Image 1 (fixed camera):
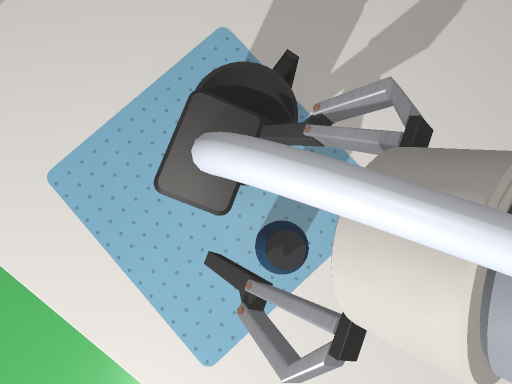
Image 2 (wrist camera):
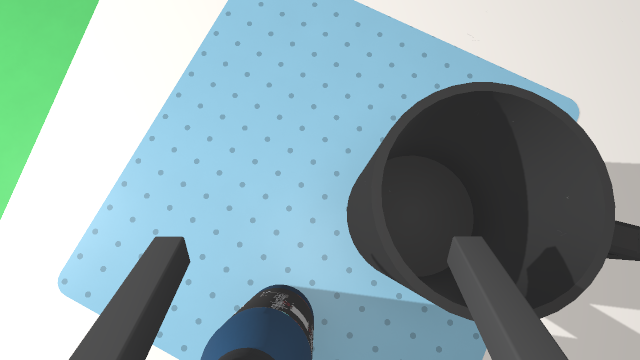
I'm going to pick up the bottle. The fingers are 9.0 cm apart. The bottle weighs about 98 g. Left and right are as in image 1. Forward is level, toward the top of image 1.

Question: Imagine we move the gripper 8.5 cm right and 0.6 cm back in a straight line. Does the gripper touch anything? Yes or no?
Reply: Yes
